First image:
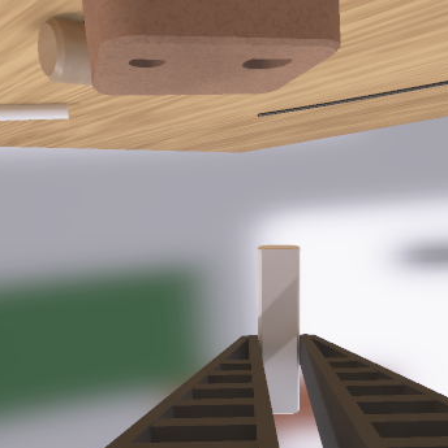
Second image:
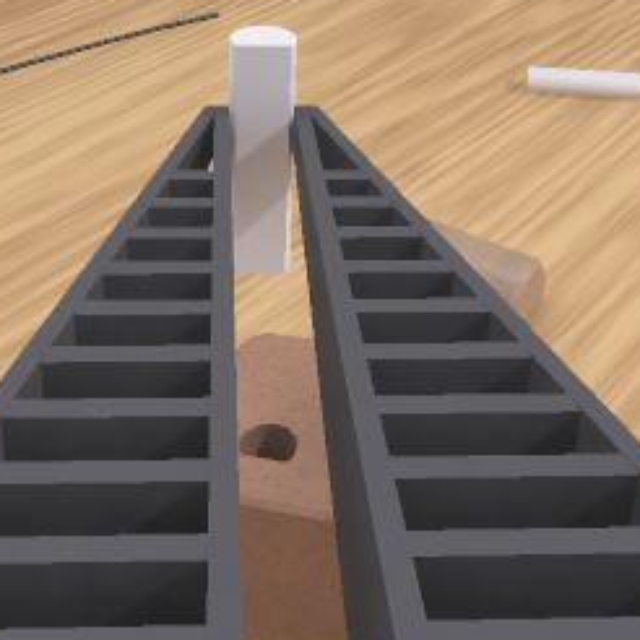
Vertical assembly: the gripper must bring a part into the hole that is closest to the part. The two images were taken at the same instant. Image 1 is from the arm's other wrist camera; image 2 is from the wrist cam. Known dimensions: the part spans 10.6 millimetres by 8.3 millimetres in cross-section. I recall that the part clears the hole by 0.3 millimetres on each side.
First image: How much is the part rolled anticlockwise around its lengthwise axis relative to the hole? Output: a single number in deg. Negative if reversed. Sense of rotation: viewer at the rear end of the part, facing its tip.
18
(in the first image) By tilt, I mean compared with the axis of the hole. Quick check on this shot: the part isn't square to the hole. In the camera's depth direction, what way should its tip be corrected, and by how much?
Away from the camera, 2°
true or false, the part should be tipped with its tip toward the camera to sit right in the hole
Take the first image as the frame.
false
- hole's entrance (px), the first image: [267, 63]
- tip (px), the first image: [278, 246]
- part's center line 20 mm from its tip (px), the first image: [278, 326]
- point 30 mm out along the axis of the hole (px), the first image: [275, 197]
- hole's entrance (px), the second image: [267, 444]
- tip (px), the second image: [258, 265]
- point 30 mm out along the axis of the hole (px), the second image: [261, 319]
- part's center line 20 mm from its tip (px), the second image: [260, 163]
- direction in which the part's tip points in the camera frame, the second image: [-0.02, 0.91, 0.41]
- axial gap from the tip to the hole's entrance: 41.7 mm
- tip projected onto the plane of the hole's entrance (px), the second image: [267, 444]
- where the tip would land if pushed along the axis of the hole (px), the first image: [267, 63]
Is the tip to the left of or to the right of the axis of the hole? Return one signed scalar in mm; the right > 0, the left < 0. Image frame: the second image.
0.0
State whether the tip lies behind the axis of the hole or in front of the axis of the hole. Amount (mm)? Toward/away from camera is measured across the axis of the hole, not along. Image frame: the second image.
behind, 0.1 mm
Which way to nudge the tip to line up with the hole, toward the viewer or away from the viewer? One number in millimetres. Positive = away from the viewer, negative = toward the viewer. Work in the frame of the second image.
-0.1
